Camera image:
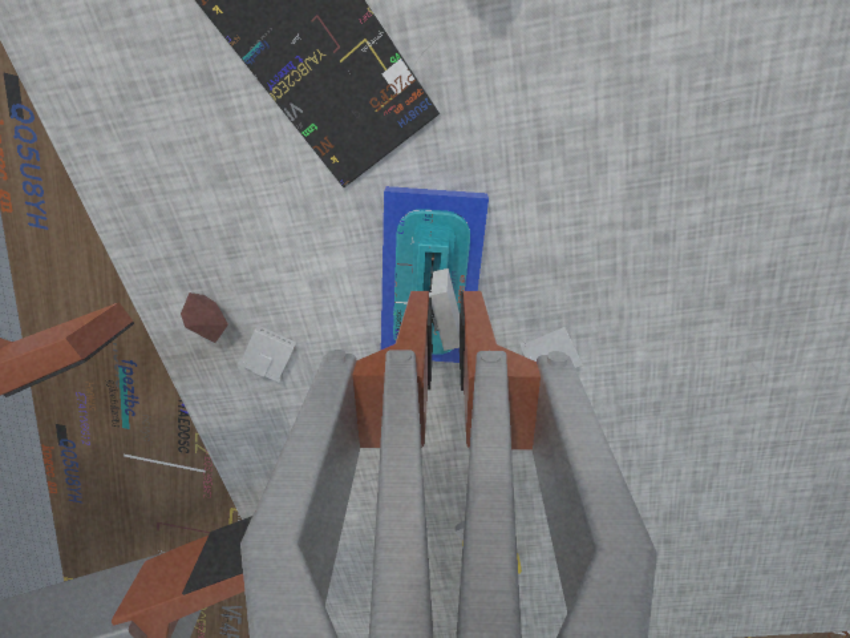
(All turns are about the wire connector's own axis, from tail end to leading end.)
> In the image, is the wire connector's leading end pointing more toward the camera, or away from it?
away

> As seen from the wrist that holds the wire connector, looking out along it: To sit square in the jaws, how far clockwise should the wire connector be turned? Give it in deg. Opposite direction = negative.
13
